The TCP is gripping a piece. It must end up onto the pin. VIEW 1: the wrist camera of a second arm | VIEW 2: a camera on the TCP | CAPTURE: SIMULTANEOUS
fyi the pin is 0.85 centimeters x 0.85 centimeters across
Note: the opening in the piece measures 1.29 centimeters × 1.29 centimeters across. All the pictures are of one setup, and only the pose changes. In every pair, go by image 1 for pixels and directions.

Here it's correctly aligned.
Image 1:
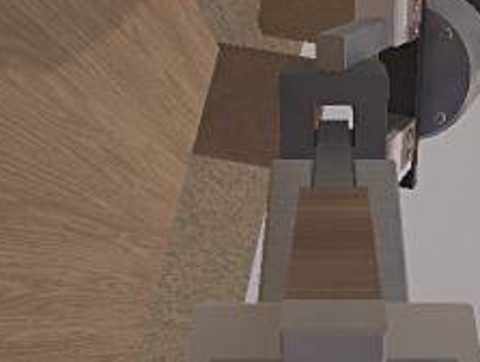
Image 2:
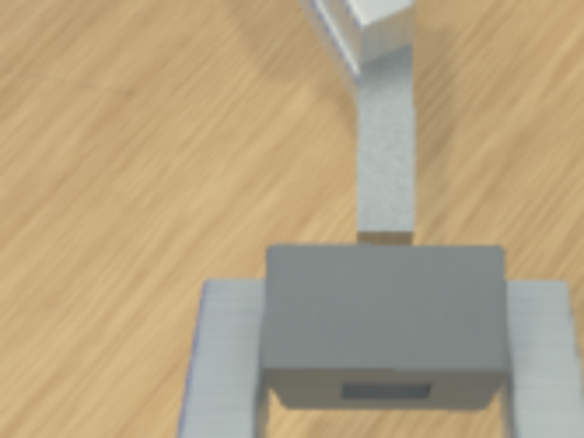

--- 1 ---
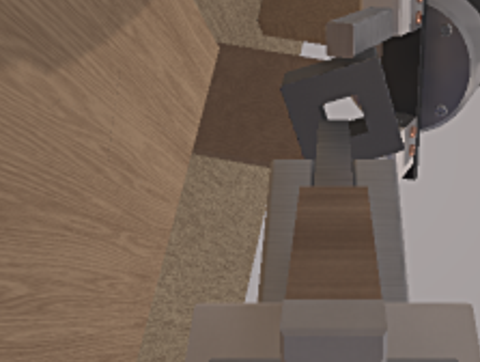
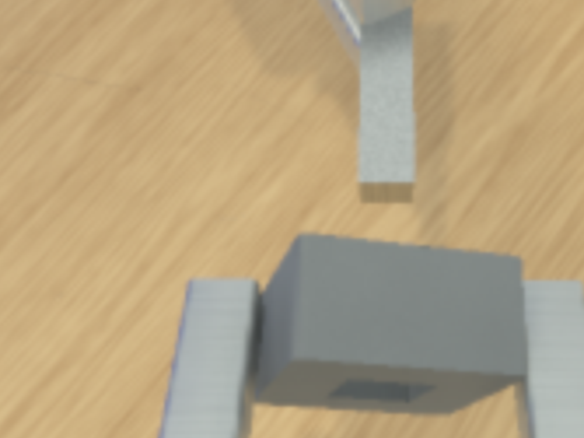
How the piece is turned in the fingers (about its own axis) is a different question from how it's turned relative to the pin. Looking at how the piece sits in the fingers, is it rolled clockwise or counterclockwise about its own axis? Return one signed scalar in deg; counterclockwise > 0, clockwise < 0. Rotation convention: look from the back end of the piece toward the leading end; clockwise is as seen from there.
-17
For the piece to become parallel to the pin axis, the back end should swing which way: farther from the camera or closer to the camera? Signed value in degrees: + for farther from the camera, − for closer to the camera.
0
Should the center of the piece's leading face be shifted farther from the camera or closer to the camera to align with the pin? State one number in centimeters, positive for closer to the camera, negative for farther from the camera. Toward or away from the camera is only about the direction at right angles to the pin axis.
0.08
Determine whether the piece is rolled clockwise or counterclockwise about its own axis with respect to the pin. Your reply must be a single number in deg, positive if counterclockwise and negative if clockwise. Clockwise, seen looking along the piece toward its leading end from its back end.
-17
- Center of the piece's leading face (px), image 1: [343, 119]

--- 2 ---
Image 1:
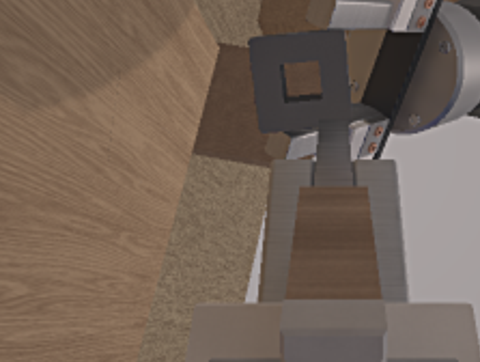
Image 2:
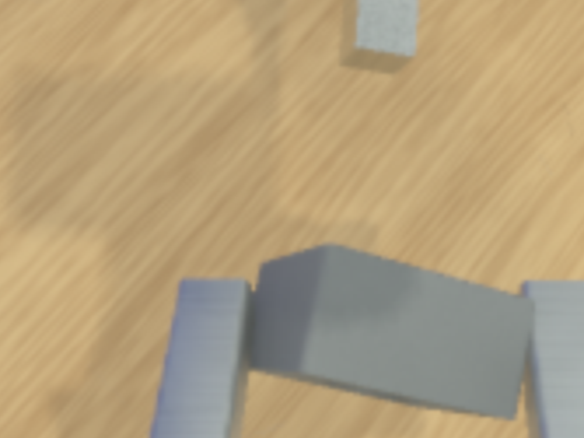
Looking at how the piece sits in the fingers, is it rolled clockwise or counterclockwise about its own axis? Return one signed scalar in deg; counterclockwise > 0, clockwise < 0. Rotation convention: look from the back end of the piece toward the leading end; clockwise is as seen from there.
-24
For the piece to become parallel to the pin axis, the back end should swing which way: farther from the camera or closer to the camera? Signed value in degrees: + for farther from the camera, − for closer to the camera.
-8
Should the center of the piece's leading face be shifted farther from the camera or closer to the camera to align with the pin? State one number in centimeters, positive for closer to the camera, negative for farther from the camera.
-0.65
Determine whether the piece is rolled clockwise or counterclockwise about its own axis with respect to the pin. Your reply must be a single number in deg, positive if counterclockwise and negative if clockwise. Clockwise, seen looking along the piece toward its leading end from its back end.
-6
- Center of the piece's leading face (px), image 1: [301, 82]

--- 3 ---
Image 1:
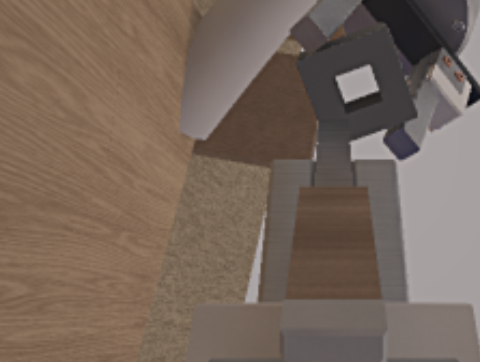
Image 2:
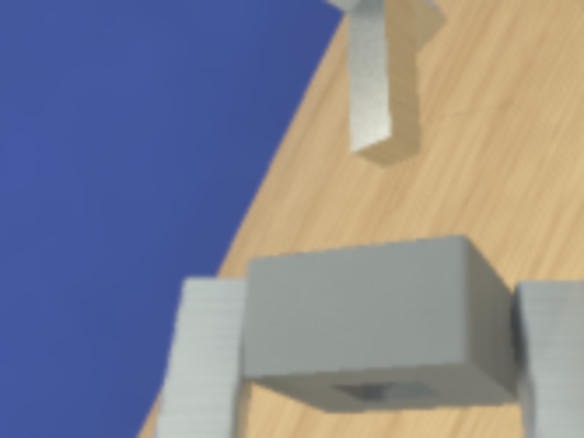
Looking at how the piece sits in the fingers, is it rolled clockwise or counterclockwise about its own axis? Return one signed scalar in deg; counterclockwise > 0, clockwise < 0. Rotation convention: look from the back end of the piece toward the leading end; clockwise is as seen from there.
20
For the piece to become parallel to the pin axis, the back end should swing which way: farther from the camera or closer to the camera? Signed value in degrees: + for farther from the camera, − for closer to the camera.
-3
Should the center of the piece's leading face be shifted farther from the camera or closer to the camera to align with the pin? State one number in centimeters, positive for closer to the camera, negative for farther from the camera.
-0.53
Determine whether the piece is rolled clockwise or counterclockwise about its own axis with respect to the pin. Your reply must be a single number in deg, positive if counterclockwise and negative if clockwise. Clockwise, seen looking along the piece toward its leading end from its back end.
-20
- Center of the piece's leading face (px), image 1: [357, 89]
